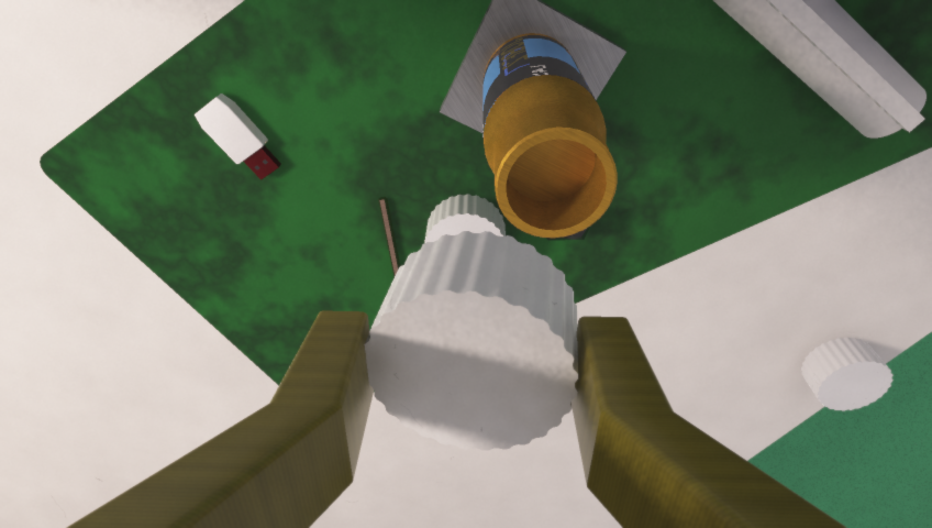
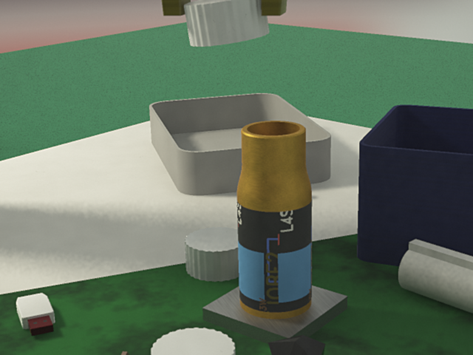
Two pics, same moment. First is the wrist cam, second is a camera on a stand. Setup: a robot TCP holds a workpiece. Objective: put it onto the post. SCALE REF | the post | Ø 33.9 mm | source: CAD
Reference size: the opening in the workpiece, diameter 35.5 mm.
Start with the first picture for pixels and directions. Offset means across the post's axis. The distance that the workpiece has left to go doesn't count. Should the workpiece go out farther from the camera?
No
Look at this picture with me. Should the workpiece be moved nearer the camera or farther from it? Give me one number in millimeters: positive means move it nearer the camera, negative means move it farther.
+3.2 mm
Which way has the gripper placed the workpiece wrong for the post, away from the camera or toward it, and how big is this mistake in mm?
Away from the camera, 3.2 mm.
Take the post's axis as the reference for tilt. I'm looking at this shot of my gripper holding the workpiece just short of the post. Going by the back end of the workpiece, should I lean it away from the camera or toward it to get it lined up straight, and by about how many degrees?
Away from the camera, 2°
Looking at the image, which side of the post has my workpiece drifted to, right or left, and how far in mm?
Left, 21.2 mm
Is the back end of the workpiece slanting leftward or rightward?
It slants leftward.
